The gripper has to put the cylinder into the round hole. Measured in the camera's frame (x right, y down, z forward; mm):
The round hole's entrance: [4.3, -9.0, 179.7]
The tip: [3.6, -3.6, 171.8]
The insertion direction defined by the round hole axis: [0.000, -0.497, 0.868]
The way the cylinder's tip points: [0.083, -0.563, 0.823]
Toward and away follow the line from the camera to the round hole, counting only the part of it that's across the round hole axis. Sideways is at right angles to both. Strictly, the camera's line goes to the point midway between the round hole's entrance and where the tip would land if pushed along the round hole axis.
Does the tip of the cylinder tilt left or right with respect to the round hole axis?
right
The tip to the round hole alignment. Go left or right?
right
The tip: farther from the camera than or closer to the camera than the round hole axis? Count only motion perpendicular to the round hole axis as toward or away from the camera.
farther
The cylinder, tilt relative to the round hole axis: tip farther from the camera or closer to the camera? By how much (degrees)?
closer, 4 degrees
